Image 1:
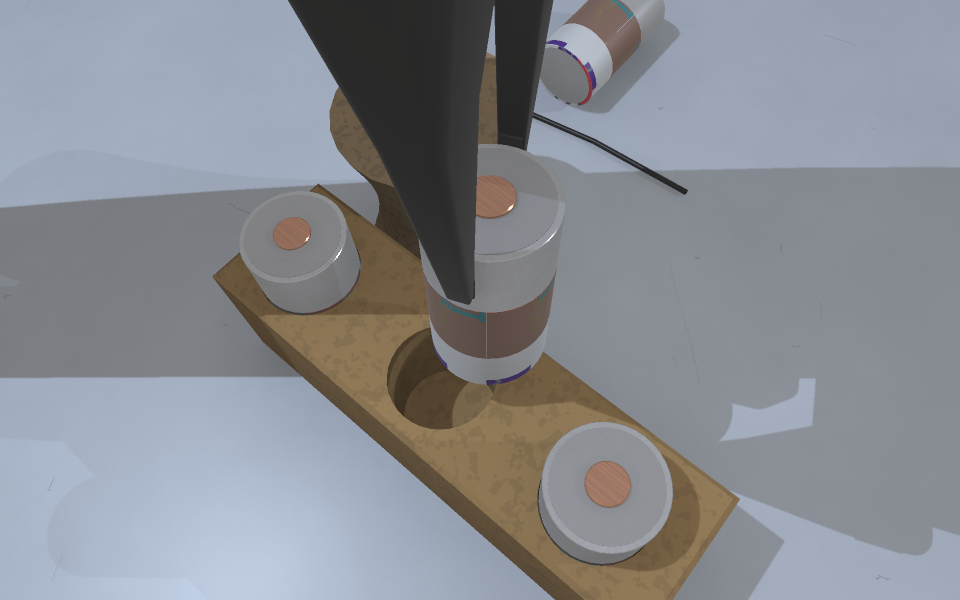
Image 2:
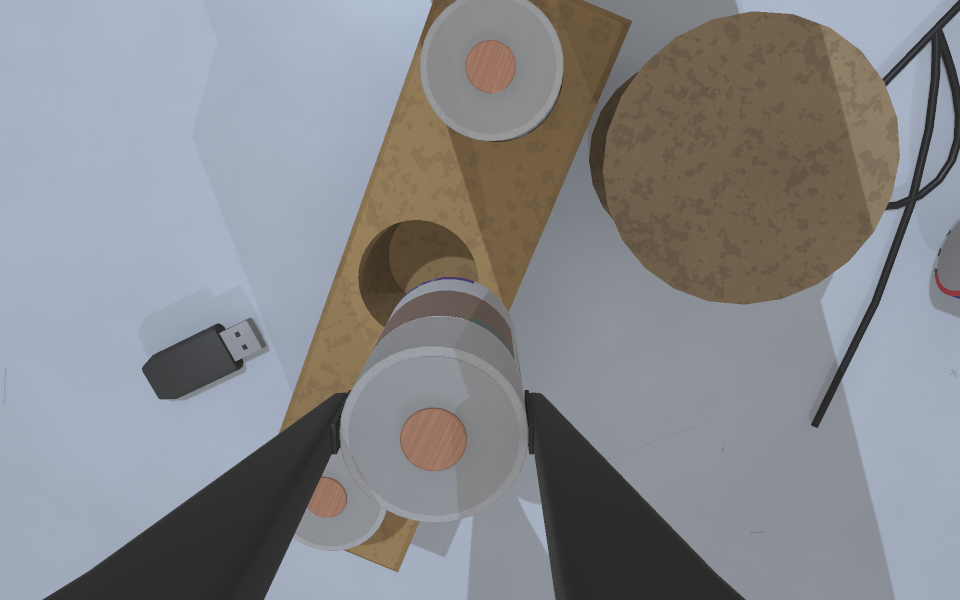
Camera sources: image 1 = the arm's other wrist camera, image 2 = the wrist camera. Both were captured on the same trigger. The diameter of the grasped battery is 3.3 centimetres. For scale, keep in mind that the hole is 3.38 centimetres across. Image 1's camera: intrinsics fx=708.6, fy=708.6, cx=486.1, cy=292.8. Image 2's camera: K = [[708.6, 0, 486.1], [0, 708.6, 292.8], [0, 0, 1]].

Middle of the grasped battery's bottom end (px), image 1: [489, 333]
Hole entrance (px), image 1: [441, 375]
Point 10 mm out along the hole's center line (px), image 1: [438, 363]
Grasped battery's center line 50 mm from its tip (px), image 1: [489, 229]
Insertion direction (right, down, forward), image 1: [0.03, 0.46, 0.89]
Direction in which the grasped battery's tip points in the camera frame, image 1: [0.00, 0.53, 0.85]
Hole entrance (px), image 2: [417, 280]
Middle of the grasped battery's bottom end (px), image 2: [451, 339]
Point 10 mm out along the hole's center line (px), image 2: [411, 288]
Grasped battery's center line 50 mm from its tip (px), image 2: [438, 413]
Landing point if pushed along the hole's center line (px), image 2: [458, 323]
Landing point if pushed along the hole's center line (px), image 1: [490, 354]
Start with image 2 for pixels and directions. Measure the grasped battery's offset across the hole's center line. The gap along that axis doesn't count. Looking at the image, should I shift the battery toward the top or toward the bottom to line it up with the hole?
Shift it toward the top of the image.
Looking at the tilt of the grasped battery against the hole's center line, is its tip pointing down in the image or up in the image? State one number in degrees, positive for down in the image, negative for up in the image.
0
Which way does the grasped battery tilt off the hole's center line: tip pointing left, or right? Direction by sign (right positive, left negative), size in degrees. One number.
-5
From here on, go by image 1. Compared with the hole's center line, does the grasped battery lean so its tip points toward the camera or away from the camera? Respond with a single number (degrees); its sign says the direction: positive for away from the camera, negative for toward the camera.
-4
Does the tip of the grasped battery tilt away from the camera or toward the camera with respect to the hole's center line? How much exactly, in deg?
Toward, 4°
